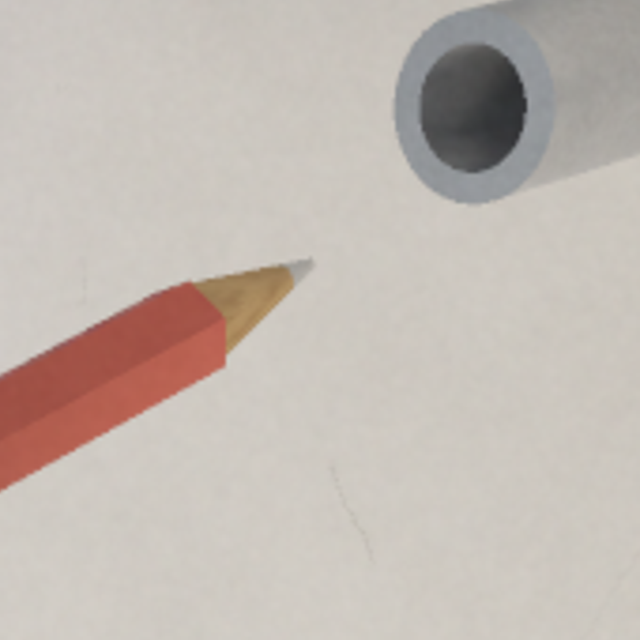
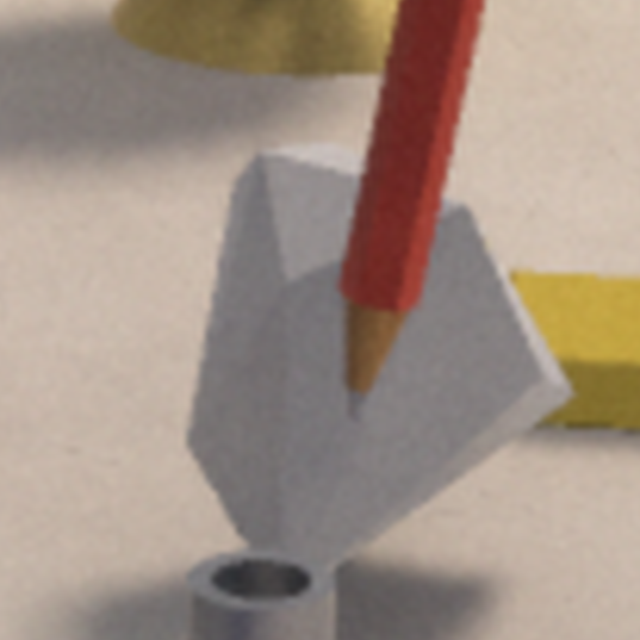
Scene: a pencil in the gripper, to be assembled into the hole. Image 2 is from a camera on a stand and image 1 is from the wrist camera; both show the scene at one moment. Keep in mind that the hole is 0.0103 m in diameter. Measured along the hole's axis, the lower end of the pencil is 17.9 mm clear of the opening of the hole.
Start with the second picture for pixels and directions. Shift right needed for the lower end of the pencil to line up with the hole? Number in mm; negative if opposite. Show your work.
Leading end at [351, 418], hole at [261, 579]
Gap along the axis ≈ 17.9 mm
Pushed straight in, it lands at [345, 580]
Its miss has a component of 84.4 px right
Scale that way ≈ 9.72 px/mm
Offset = 84.4 / 9.72 = 8.7 mm
So: -8.7

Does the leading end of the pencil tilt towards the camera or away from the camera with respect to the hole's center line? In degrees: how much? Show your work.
If it were straight, the pencil would be seen about 69° from end-on
It's seen about 69° from end-on
Its rear end leans 69 - 69 = 0°
So: 0°
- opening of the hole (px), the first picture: [471, 108]
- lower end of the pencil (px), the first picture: [311, 263]
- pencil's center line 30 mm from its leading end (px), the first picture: [30, 416]
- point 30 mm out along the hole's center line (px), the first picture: [204, 185]
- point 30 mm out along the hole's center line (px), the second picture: [269, 305]
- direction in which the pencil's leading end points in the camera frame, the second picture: [-0.20, 0.94, 0.29]
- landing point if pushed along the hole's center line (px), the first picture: [462, 215]

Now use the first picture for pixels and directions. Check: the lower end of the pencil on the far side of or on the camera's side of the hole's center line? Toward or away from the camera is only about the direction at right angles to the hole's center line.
far side

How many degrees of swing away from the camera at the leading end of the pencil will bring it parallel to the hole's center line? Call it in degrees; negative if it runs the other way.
+3
